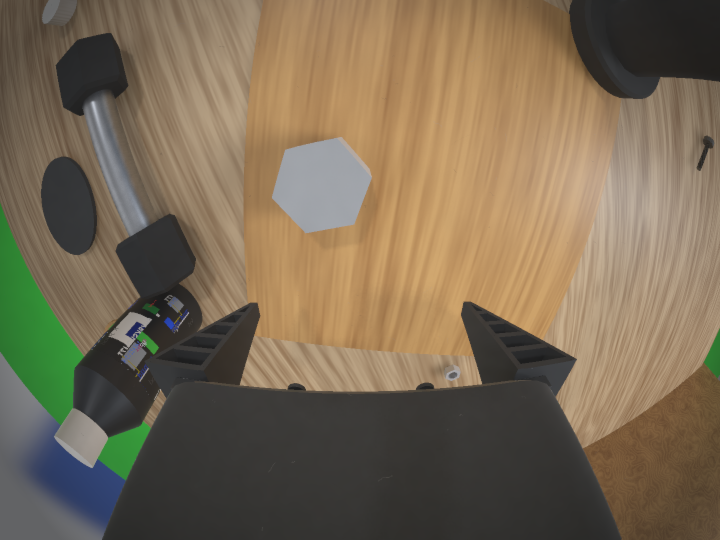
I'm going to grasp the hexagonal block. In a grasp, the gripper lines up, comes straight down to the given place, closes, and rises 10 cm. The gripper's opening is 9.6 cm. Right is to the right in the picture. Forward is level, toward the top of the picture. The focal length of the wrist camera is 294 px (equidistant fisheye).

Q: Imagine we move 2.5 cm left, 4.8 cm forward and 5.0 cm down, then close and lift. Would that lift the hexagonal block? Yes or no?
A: Yes

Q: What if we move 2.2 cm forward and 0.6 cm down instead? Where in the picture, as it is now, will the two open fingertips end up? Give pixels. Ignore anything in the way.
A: (255, 261) and (465, 260)

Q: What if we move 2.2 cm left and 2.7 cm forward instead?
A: (204, 257) and (422, 255)
